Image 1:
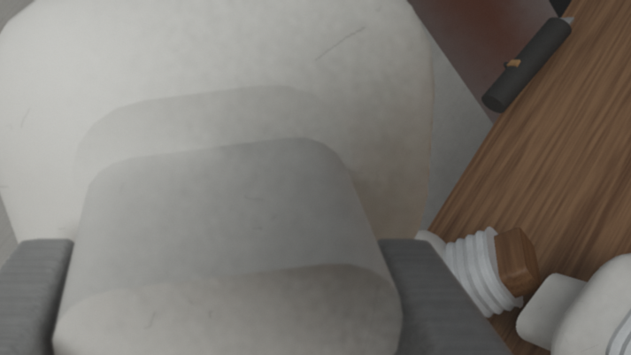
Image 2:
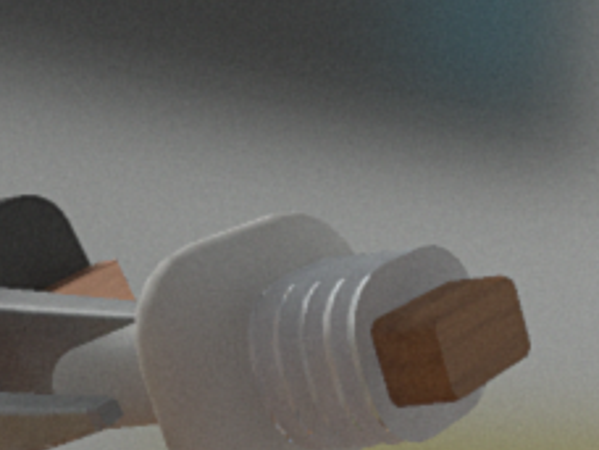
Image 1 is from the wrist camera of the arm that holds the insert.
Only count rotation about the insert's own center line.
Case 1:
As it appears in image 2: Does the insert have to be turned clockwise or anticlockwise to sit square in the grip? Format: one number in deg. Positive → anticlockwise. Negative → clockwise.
+7
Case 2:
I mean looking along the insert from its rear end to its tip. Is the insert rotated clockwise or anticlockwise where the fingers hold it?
anticlockwise
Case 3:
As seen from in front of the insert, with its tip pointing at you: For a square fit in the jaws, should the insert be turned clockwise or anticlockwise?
anticlockwise
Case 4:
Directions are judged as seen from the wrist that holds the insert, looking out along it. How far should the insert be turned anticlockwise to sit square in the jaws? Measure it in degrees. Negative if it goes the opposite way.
-7
